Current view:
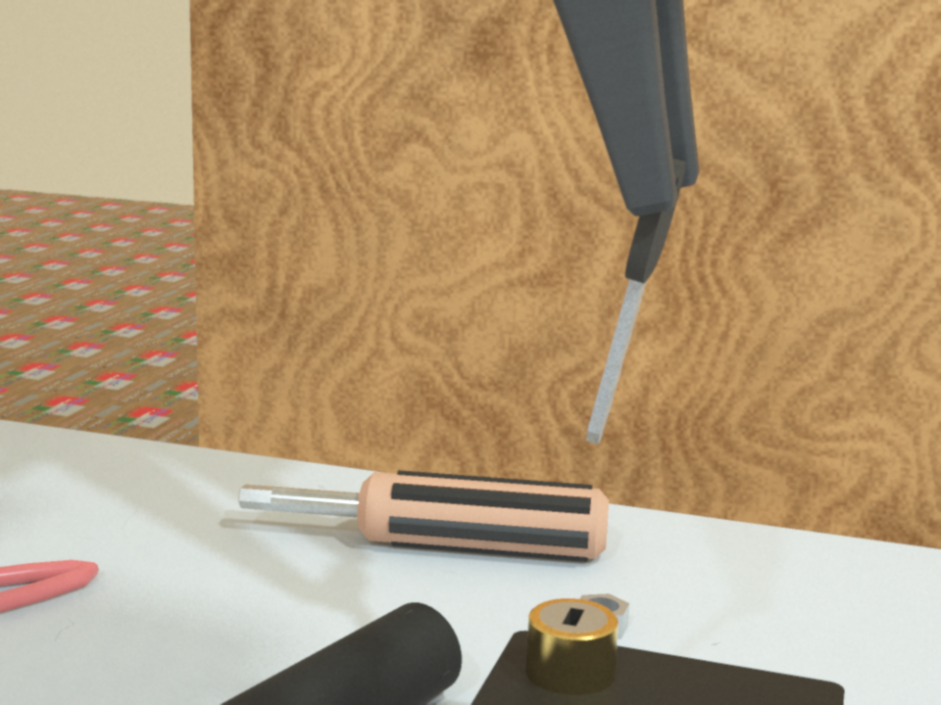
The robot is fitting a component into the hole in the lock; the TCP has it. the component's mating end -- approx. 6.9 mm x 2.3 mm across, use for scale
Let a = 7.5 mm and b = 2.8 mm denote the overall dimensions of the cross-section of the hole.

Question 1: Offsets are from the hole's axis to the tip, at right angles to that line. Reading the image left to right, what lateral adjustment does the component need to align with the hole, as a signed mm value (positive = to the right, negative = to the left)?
-1.8 mm
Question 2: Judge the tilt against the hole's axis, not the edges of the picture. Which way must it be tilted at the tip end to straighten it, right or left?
right
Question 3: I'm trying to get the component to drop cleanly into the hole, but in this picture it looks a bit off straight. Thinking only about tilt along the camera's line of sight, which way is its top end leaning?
Toward the camera
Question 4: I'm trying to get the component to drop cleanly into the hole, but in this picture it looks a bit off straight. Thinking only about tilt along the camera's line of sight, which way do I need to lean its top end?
Away from the camera
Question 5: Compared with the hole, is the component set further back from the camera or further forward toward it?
Further forward
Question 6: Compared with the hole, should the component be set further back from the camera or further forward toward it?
Further back
